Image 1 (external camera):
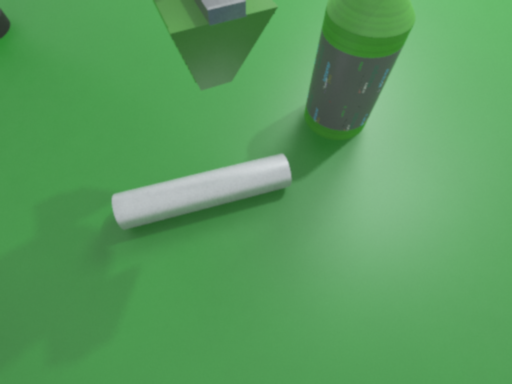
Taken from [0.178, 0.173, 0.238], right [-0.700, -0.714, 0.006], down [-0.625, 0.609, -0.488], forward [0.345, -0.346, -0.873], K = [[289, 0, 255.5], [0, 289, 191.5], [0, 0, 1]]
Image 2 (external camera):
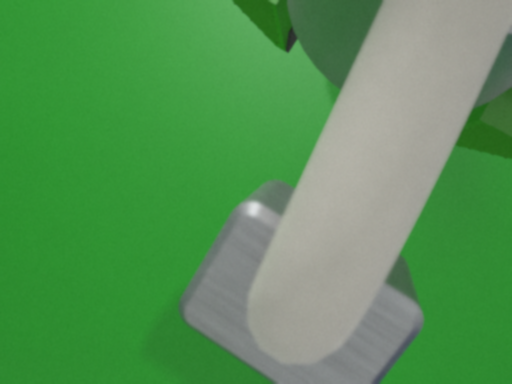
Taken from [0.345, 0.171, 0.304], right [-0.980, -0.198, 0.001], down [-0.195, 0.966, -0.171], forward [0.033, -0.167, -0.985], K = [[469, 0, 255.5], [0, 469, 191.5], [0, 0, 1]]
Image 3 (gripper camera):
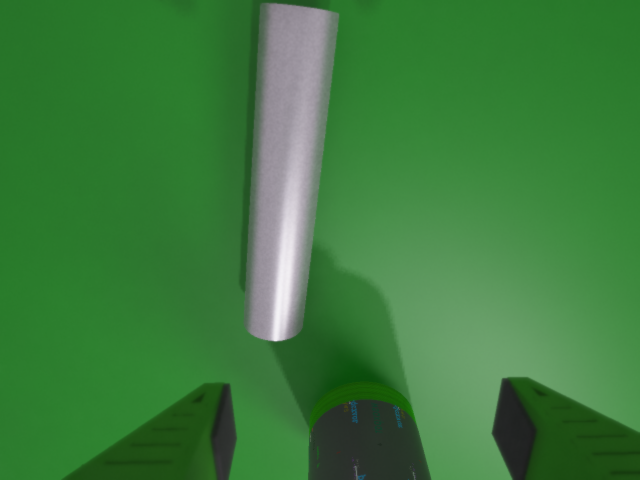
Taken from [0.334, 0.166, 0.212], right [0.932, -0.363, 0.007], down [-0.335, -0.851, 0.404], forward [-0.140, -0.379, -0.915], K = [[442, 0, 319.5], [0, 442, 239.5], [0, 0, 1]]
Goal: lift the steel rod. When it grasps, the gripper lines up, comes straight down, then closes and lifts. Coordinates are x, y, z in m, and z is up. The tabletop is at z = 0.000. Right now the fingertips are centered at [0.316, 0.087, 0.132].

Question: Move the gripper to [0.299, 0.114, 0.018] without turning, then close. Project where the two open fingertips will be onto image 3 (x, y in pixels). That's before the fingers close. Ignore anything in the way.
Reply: [216, 191] and [354, 189]

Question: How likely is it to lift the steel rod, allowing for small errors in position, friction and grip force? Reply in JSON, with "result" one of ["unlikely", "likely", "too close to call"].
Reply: {"result": "too close to call"}

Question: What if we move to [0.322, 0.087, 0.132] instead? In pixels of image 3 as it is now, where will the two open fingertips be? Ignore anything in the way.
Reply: [255, 404] and [520, 399]

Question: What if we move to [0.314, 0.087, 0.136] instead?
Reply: [222, 426] and [493, 421]

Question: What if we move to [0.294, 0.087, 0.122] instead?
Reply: [165, 407] and [402, 403]
